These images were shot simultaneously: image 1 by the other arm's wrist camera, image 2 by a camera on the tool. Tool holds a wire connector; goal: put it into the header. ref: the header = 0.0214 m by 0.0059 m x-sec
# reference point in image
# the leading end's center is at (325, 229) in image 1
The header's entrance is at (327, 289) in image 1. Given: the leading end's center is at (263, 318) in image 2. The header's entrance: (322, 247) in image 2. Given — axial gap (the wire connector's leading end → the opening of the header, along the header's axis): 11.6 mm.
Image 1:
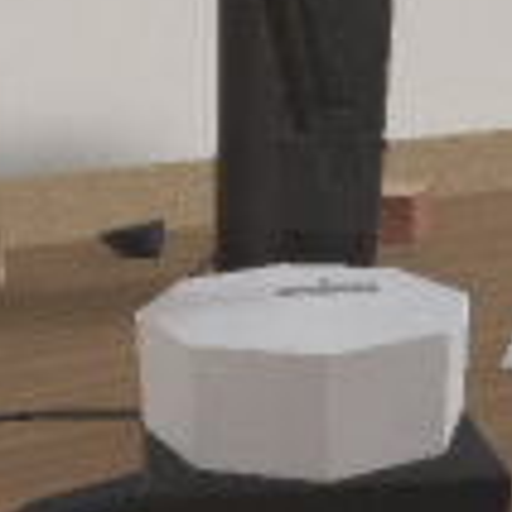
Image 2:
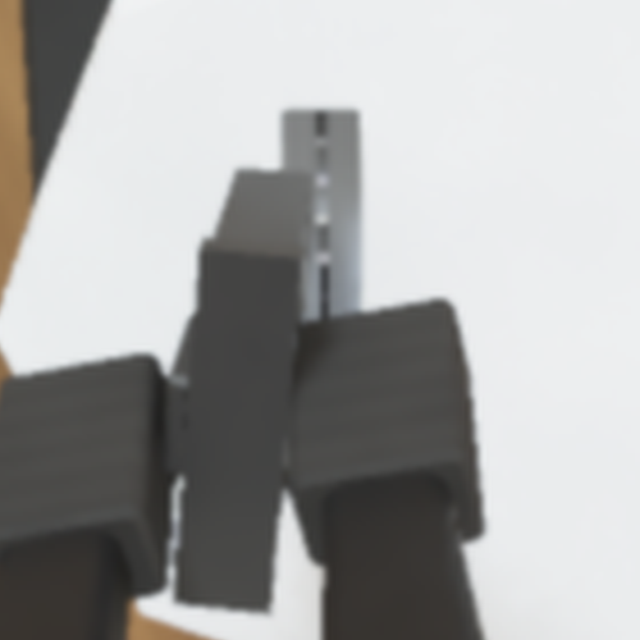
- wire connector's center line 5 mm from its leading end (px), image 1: (327, 204)
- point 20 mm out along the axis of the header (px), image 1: (327, 191)
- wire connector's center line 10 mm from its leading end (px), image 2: (248, 378)
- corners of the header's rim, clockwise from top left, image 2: (278, 108), (362, 106), (365, 382), (285, 383)
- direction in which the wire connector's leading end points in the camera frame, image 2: [0.06, -0.23, 0.97]
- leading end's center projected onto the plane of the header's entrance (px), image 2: (267, 247)
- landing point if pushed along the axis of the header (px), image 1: (325, 284)

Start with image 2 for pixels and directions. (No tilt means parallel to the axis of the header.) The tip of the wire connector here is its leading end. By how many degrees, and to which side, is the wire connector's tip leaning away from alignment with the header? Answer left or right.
3 degrees, right

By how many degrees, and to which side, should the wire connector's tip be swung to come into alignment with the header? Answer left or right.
3 degrees, left

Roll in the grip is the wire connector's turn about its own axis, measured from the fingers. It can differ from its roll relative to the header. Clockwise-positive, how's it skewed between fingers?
+17°

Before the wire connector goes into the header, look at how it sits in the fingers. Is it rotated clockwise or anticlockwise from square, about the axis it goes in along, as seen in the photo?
It's rotated clockwise from square.

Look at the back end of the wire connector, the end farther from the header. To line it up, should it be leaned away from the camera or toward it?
Away

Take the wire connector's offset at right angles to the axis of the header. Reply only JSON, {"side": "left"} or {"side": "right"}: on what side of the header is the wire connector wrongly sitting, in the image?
{"side": "left"}

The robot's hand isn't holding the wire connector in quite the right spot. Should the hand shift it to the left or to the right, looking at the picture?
It should shift it to the right.

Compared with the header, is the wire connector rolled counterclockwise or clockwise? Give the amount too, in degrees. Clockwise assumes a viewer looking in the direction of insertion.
6° clockwise

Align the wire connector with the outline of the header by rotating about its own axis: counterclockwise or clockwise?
counterclockwise
